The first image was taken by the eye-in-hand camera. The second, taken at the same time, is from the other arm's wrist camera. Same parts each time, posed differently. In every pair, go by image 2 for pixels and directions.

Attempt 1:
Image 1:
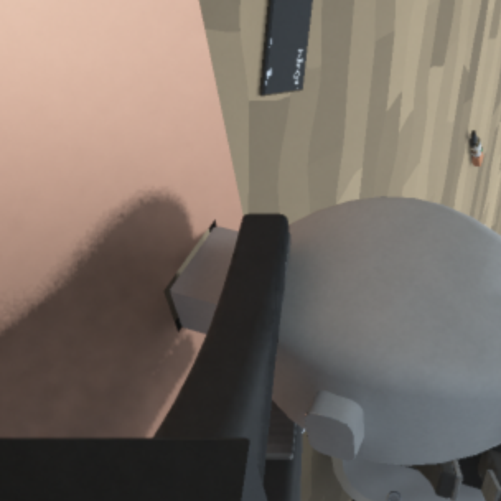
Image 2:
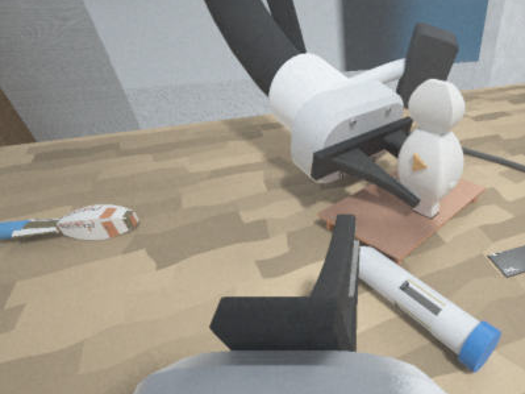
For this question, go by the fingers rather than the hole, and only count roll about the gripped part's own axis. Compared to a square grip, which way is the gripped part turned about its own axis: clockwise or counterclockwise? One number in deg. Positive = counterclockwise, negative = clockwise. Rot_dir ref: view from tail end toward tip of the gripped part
0
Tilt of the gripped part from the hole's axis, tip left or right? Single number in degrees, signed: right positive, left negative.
0
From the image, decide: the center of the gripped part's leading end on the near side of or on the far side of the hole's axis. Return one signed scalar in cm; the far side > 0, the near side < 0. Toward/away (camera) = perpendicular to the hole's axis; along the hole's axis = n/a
0.00
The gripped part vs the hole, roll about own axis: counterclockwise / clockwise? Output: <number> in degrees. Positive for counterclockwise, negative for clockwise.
0
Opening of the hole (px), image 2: (425, 211)

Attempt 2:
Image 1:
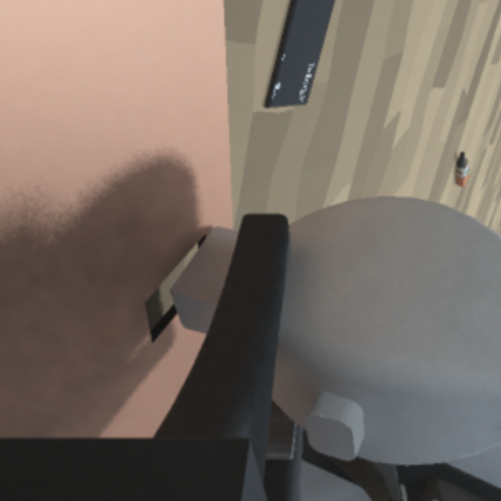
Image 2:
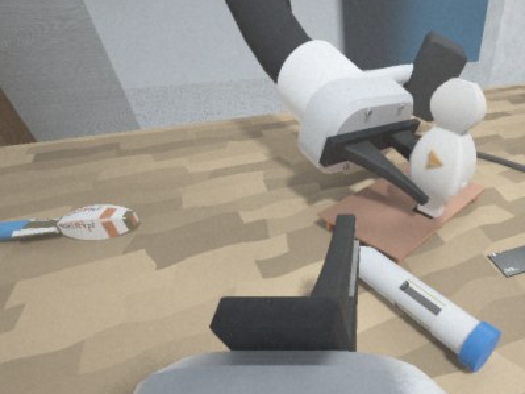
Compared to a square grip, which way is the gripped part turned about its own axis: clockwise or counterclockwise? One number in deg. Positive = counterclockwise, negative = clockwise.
0
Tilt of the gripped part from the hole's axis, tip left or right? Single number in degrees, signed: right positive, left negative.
-7
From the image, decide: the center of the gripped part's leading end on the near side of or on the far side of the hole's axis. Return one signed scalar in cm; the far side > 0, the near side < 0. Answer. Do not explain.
-0.14
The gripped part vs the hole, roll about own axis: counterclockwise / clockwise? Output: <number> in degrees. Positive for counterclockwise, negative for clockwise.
3
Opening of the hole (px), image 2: (425, 211)

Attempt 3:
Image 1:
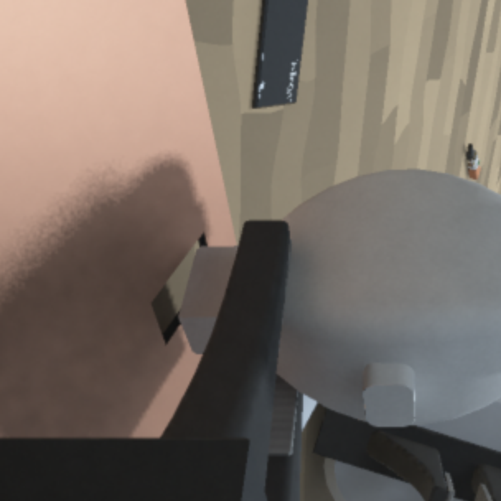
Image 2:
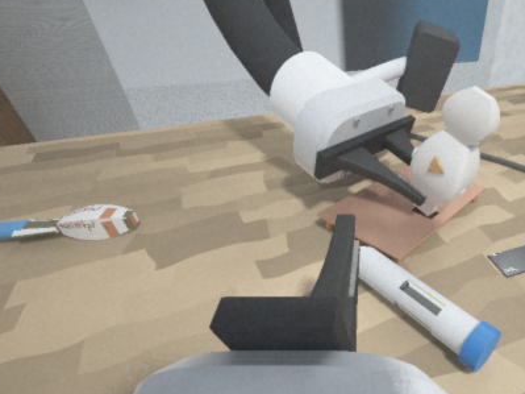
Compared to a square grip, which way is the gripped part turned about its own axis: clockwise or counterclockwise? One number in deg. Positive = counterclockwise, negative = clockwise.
-1
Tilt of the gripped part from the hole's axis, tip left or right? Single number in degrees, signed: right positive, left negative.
-17
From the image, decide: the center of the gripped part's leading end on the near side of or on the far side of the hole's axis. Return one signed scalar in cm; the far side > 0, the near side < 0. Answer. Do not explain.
0.09
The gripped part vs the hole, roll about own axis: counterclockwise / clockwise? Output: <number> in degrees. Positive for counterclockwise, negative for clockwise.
0
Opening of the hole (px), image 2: (425, 211)
